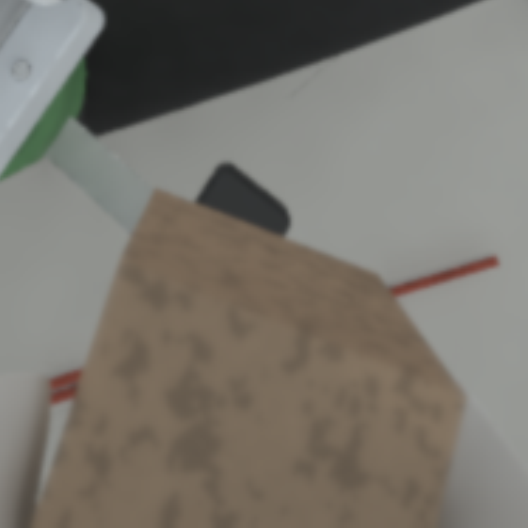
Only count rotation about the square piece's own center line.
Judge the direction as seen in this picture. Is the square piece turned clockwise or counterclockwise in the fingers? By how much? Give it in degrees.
clockwise, 19 degrees
